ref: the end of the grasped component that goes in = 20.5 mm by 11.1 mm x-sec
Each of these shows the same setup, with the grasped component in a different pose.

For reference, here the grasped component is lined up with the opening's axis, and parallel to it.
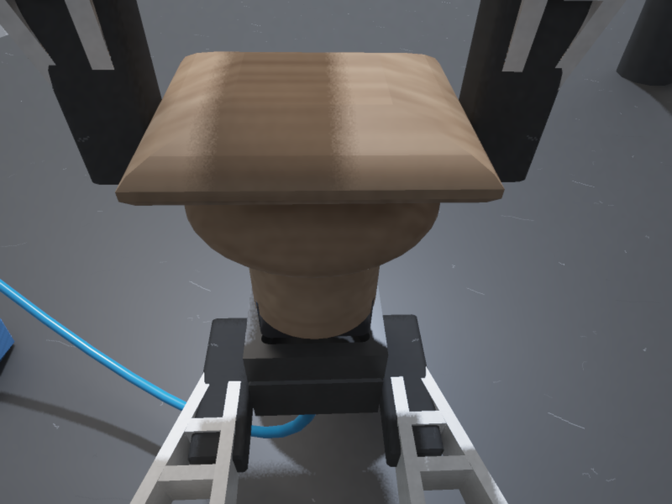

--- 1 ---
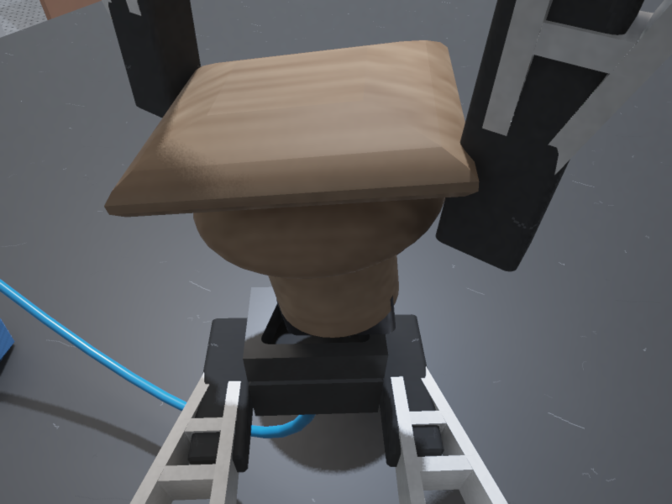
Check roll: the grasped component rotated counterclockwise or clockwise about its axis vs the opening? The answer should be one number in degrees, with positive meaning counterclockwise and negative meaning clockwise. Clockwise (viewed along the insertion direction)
-7.2

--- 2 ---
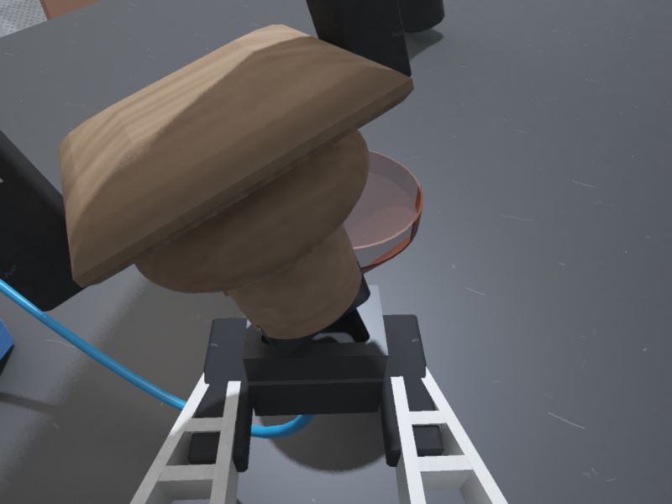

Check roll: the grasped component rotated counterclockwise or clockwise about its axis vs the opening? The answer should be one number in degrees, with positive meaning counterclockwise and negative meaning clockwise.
+27.3

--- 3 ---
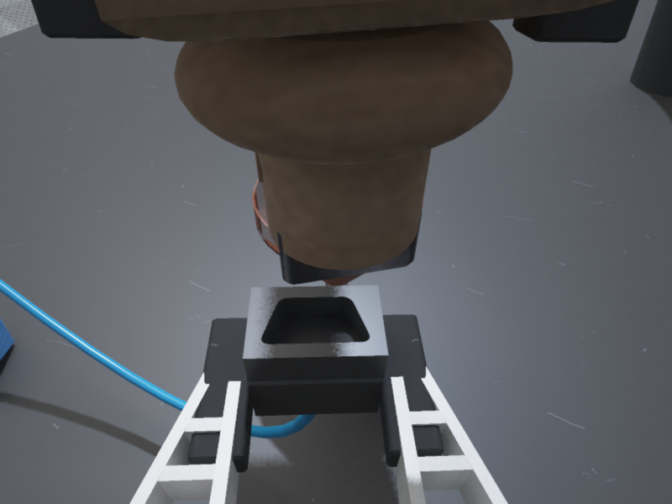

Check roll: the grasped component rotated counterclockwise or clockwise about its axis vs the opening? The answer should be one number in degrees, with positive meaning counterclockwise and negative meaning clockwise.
+9.9

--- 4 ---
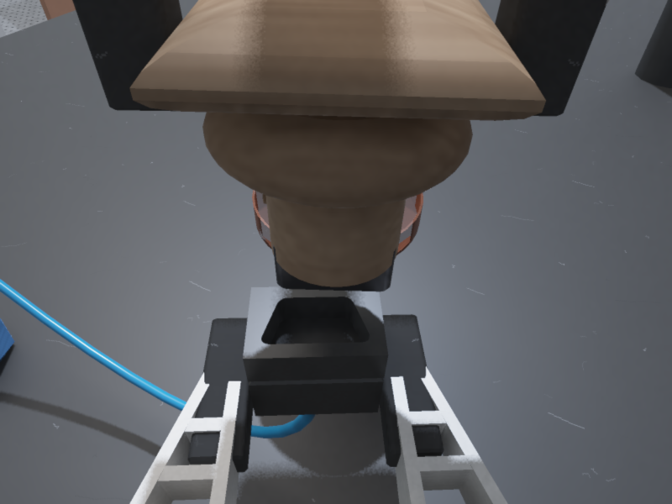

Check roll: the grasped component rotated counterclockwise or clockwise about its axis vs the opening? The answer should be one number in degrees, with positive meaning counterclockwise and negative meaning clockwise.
-3.7

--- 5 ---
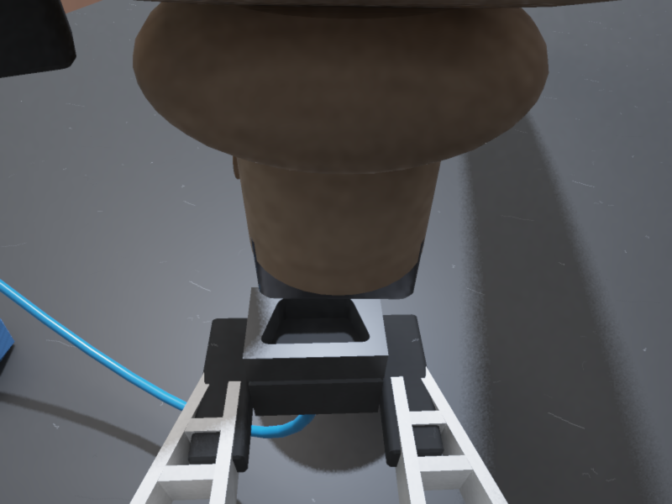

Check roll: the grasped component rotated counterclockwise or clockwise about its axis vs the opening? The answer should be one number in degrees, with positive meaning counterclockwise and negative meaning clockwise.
-2.3

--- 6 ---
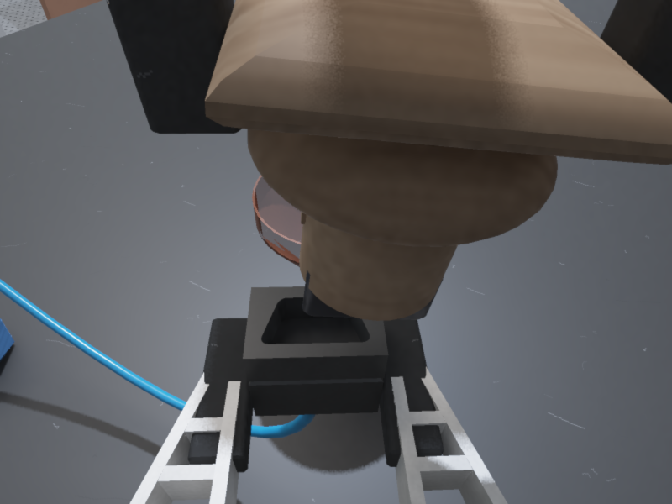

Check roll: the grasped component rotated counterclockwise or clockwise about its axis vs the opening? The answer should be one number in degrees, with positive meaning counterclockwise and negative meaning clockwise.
+0.2

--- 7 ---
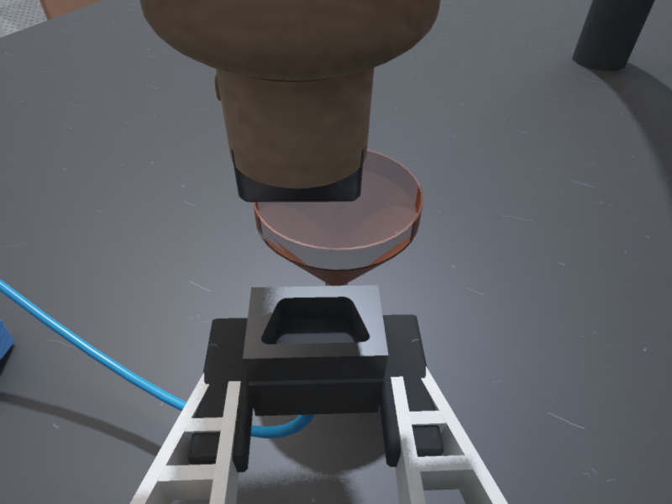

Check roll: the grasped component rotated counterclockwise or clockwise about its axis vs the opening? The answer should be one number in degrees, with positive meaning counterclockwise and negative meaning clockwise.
-0.3
